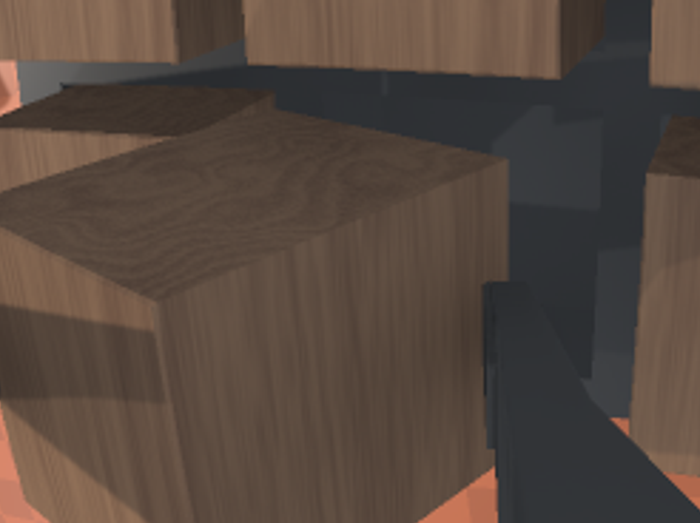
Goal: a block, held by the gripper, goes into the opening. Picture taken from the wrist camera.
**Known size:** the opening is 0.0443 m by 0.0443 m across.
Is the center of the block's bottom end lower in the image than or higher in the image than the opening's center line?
higher

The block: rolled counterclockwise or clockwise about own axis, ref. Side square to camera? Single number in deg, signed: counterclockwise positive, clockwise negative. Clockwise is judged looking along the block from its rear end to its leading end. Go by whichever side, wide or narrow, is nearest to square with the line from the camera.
-33

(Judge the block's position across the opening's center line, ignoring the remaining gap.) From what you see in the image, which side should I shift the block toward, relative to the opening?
The right

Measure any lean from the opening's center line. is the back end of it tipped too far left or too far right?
left

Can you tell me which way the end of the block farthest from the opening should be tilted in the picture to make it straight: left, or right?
Right
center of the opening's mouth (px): [458, 237]
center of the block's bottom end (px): [387, 276]
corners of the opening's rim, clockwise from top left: [321, 92], [602, 109], [591, 379], [337, 344]
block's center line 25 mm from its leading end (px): [248, 342]
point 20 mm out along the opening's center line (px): [414, 287]
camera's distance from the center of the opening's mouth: 15.9 cm
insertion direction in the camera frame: [0.32, -0.37, 0.87]
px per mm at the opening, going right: 6.1
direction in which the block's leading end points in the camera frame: [0.65, -0.31, 0.70]
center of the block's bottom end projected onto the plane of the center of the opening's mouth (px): [438, 222]
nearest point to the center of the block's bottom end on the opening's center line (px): [409, 293]
